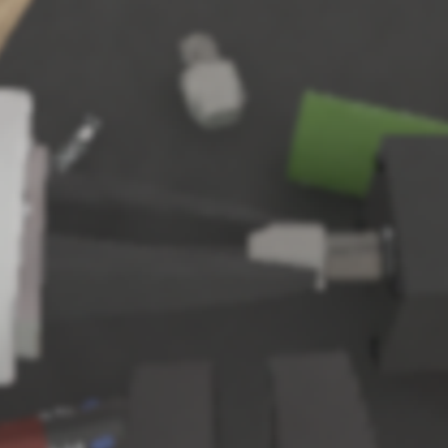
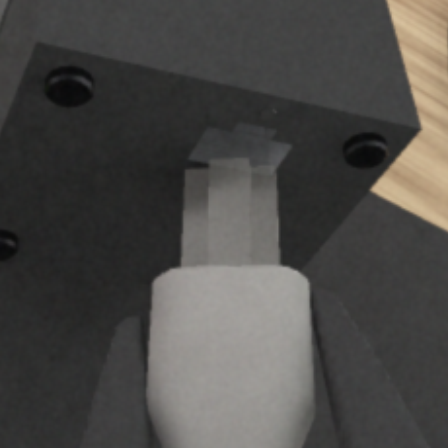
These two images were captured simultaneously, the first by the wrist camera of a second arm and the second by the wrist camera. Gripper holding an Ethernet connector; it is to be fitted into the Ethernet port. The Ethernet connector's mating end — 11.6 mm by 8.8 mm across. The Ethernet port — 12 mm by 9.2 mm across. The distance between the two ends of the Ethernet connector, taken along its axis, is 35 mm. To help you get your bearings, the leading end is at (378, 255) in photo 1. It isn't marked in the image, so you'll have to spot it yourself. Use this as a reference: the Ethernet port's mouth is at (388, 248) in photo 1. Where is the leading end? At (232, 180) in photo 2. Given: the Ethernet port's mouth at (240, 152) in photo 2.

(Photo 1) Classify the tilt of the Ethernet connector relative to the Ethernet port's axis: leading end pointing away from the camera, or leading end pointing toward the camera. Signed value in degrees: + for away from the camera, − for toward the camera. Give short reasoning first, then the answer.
If it were straight, the Ethernet connector would be seen about 79° from end-on
It's seen about 85° from end-on
Its rear end leans 85 - 79 = 6° away from the camera, so its leading end points toward the camera
So: -6

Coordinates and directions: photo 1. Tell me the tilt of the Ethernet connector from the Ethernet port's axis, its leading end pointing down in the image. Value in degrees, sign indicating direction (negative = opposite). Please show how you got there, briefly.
Leading end at (378, 255)
30 mm back along its center line: (268, 258)
If it were straight, that would be at (269, 257)
The difference has a component of 1.2 px down in the image
At about 3.69 px/mm, that's 1.2 / 3.69 = 0.3 mm
Its rear end leans asin(0.3 / 30) = 1° that way, so its leading end points up in the image
So: -1

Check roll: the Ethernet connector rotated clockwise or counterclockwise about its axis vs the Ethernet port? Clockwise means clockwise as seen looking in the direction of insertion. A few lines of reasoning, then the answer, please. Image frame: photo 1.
Across its leading end, its midline runs from (378, 268) to (379, 241)
Matched to the Ethernet port, that would run from (377, 263) to (379, 246)
So it's rolled about 27° counterclockwise
So: Counterclockwise

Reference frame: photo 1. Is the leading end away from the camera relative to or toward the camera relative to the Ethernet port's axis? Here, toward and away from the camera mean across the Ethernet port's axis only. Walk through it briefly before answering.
Photo 1: leading end at (378, 255), Ethernet port at (388, 248)
Photo 2: leading end at (232, 180), Ethernet port at (240, 152)
Let g be the gap along the axis, d the offset away from photo 1's camera, and s the offset downward in photo 1
s ≈ 1.7 mm
In photo 1 it looks 2.7 mm out along the axis: 0.98 g + 0.21 d = 2.7
In photo 2 it looks -1.4 mm across the axis (right is positive): -0.85 d + 0.53 s = -1.4
Solving: g = 2.2 mm, d = 2.7 mm
So: Away
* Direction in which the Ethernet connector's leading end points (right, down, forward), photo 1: [0.99, -0.03, -0.11]
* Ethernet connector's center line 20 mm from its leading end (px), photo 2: (231, 328)
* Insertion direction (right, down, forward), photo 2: [-0.06, -0.69, 0.72]
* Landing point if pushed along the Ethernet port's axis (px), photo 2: (230, 166)
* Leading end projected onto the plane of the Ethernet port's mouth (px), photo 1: (386, 255)

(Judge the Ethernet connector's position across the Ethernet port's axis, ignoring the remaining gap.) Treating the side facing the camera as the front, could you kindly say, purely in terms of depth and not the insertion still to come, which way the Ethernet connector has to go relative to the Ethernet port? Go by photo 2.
Toward the front

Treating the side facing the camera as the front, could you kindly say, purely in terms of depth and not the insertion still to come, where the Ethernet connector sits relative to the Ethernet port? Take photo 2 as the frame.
Behind it

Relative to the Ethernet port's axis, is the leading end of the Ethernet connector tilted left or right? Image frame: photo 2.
Right

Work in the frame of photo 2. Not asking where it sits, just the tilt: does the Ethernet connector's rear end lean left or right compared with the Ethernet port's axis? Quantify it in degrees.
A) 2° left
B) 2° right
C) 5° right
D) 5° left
D
